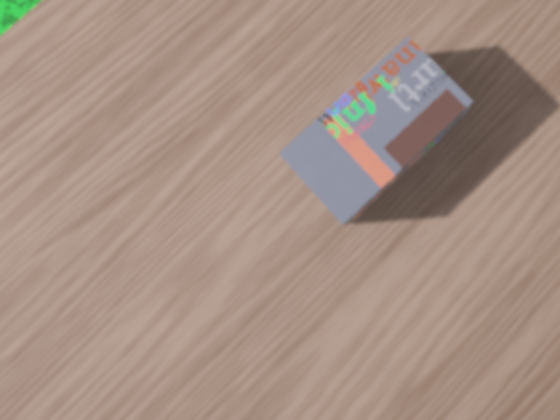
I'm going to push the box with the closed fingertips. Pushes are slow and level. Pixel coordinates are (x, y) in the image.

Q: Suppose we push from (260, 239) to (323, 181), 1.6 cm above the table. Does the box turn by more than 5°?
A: No
